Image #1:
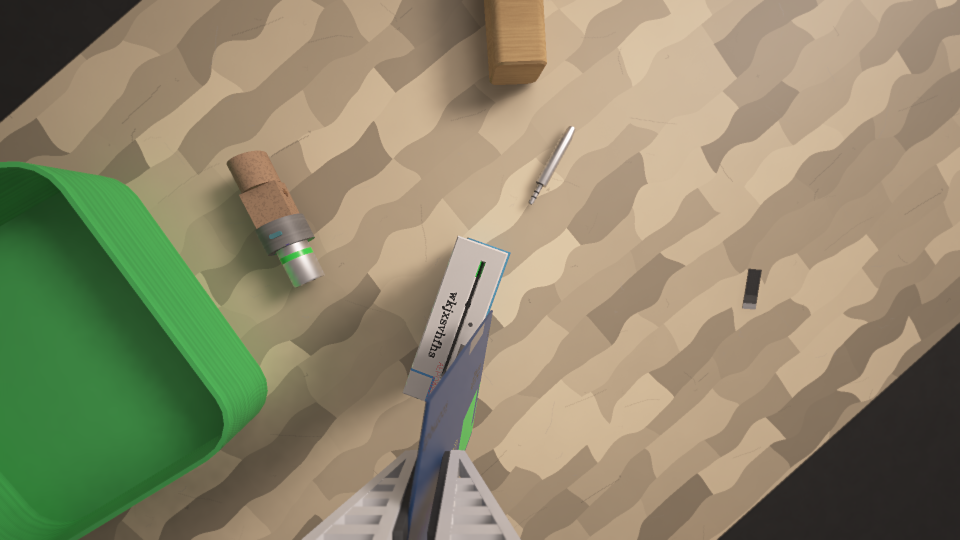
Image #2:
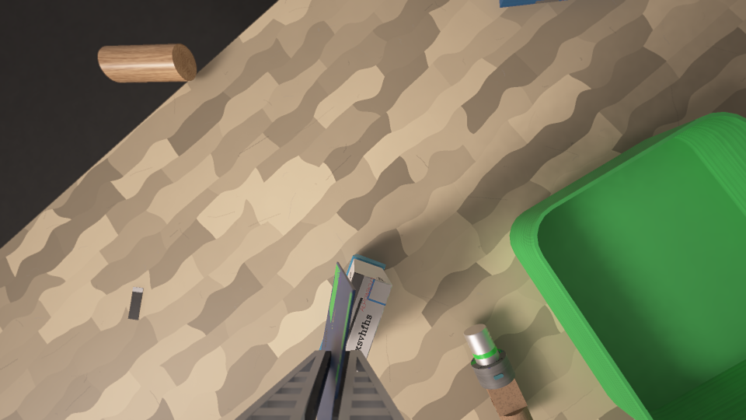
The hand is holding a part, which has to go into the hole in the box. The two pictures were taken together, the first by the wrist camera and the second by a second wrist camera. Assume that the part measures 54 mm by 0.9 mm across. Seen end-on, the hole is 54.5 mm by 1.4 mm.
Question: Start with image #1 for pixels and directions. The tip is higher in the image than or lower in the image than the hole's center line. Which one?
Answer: Lower
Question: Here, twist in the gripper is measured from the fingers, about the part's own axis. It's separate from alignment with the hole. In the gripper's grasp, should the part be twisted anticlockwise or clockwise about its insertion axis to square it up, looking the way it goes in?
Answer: Anticlockwise
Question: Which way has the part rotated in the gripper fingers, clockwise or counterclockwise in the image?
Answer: Clockwise
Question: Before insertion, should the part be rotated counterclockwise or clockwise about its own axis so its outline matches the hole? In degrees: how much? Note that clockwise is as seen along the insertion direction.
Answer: Clockwise, 10°
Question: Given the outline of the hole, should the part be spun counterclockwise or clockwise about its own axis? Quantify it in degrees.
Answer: Clockwise, 10°
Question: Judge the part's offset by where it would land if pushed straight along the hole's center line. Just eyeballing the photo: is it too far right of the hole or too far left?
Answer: It's too far right.
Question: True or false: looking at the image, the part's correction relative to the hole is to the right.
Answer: False
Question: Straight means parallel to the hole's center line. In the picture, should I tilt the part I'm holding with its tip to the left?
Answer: Yes
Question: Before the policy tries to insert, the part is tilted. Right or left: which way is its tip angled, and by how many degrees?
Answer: Right, 6 degrees
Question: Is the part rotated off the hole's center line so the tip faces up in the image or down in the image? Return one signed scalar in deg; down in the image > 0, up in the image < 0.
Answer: -3
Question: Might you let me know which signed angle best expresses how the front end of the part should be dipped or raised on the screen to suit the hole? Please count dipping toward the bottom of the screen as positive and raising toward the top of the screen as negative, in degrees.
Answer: +3°
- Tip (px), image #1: (481, 372)
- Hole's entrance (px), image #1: (461, 321)
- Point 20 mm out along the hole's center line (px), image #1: (455, 330)
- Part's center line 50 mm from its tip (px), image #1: (452, 435)
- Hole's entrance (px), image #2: (345, 344)
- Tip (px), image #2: (328, 312)
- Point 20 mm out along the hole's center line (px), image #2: (344, 361)
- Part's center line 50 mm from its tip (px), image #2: (331, 346)
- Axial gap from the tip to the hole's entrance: 7 mm
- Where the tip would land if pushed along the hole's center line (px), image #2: (329, 308)
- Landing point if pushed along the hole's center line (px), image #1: (482, 367)
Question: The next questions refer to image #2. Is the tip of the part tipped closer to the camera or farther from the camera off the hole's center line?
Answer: Farther
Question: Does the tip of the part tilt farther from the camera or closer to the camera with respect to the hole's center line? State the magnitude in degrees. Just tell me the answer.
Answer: Farther, 4°
